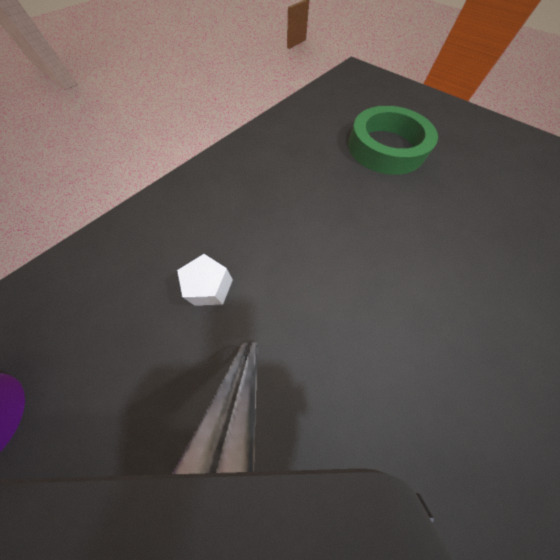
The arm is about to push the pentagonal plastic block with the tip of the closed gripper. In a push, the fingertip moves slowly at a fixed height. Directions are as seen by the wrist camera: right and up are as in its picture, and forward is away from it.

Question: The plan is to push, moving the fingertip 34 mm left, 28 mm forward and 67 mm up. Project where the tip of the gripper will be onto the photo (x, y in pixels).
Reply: (217, 263)

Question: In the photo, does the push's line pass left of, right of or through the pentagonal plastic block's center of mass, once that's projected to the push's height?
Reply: Right of it

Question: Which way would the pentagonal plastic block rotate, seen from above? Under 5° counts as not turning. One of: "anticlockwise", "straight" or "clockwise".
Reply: anticlockwise

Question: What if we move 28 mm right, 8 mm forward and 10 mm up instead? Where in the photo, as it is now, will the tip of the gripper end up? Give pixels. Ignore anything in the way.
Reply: (285, 330)
